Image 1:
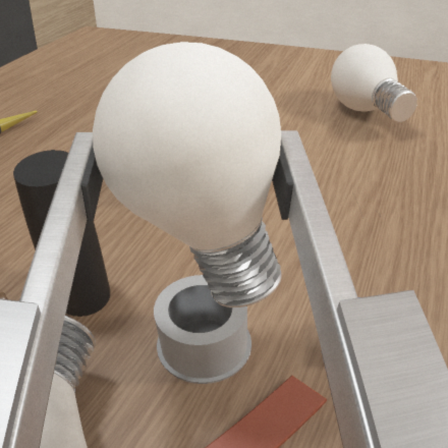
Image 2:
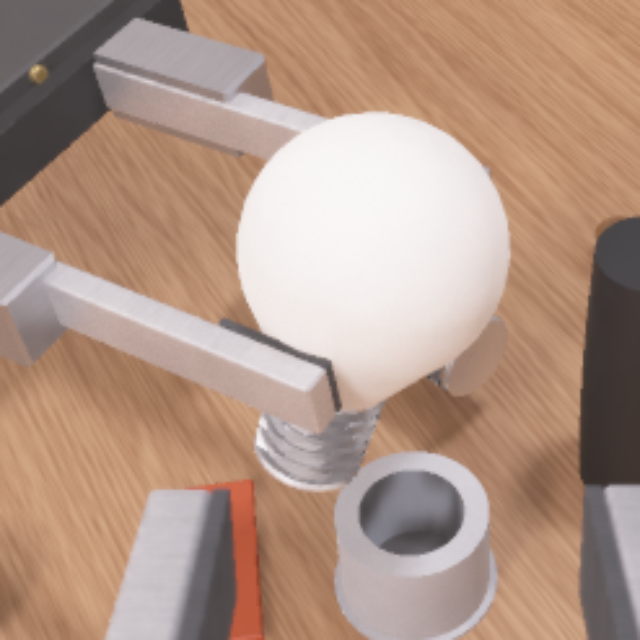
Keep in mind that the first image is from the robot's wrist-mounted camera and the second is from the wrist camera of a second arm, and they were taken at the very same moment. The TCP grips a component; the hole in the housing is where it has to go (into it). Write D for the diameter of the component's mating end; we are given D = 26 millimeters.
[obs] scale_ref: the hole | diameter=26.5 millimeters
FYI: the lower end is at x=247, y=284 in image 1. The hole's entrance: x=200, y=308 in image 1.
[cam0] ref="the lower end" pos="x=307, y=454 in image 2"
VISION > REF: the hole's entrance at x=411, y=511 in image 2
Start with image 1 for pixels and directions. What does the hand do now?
Swing the component's tail end 16° right and 11° to the near side, pivoting on its lower end. Move the component 0.0180 m left and 0.0154 m to the far side. Then slide it straight in.
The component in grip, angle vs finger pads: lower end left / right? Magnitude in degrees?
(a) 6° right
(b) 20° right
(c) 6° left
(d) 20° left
b
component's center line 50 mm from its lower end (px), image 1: x=197, y=161
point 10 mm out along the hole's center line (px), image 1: x=198, y=292
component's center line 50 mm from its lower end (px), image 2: x=363, y=283
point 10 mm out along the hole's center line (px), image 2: x=409, y=486
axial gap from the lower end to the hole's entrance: 0.0310 m
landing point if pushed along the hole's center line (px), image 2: x=318, y=536
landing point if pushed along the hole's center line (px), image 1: x=247, y=334
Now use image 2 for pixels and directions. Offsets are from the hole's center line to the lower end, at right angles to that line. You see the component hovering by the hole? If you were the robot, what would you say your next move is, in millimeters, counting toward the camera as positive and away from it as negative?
-4.2 mm
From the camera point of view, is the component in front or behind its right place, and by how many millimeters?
In front, 4.2 mm
